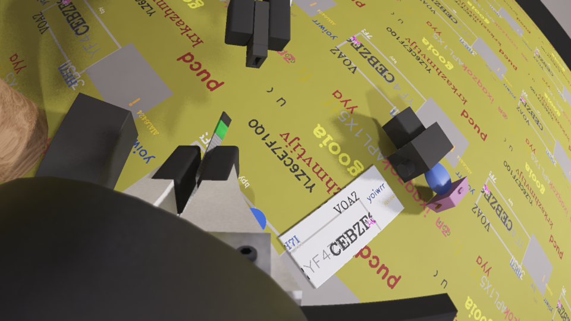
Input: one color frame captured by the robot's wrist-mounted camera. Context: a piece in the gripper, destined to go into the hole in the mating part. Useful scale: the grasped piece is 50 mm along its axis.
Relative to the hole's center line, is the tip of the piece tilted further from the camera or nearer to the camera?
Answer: further
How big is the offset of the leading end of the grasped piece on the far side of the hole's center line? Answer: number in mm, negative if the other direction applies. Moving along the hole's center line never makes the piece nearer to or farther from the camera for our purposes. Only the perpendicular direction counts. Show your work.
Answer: Tip at [227, 115], hole at [256, 61]
Gap along the axis ≈ 23.0 mm
Pushed straight in, it lands at [230, 66]
Its miss has a component of 5.4 px further from the camera
Scale that way ≈ 0.92 px/mm
Offset = 5.4 / 0.92 = 5.9 mm
Answer: 5.9
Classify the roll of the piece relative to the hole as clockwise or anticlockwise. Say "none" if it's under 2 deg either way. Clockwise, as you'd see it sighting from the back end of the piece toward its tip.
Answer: anticlockwise
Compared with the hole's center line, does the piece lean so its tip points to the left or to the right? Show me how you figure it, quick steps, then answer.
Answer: Tip at [227, 115]
30 mm back along its center line: [199, 180]
If it were straight, that would be at [225, 185]
The difference has a component of 25.4 px to the left
At about 2.4 px/mm, that's 25.4 / 2.4 = 10.6 mm
Its back end leans asin(10.6 / 30) = 21° that way, so its tip points to the right
Answer: right
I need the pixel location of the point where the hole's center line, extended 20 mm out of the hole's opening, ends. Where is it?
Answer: [254, 105]
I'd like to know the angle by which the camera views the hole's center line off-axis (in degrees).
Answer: 65 deg
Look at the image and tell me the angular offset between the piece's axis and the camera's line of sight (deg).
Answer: 73 deg
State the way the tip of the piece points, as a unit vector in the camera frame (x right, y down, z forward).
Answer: [0.35, -0.91, 0.24]
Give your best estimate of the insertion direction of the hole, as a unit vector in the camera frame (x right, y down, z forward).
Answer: [0.01, -0.99, 0.13]
